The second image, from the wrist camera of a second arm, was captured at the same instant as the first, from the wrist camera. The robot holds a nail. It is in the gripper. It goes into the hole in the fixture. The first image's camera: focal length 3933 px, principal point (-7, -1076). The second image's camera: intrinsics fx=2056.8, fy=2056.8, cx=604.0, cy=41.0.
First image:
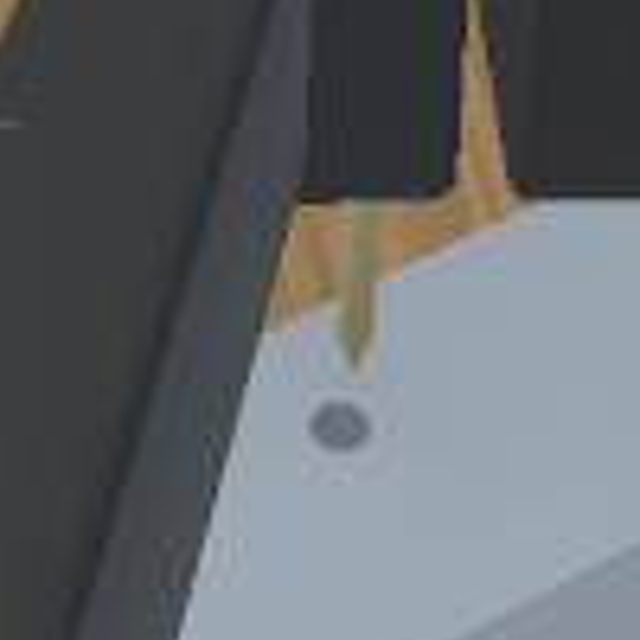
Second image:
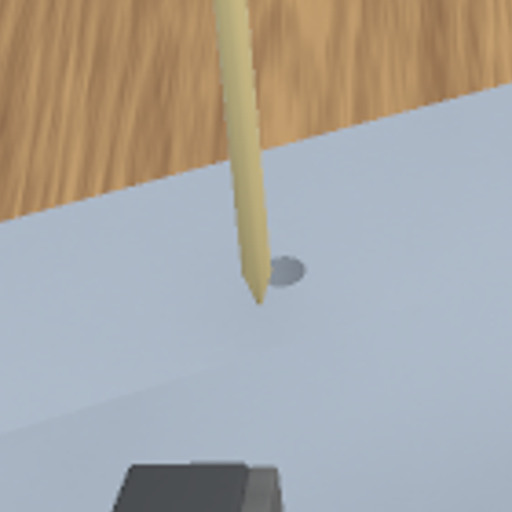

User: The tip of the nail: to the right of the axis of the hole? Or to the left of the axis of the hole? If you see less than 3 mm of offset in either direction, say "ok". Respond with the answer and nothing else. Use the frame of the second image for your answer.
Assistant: ok
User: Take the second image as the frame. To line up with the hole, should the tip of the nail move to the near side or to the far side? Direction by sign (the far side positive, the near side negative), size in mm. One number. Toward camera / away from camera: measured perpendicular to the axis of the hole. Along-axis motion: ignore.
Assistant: 3.5
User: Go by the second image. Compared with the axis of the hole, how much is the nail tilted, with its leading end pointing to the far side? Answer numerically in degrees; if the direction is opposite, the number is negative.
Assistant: 0
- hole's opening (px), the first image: (340, 426)
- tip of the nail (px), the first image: (352, 368)
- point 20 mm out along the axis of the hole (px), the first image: (354, 193)
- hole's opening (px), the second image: (282, 271)
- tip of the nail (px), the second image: (259, 304)
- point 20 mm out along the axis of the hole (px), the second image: (262, 44)
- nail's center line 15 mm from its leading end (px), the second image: (243, 135)
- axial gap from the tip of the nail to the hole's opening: 0.1 mm
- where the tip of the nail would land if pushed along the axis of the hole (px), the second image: (260, 306)
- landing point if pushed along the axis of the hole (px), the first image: (352, 369)
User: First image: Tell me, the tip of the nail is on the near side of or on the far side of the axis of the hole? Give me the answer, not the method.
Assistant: far side
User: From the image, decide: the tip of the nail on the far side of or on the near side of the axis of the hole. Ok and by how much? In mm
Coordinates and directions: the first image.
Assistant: 3.9 mm to the far side
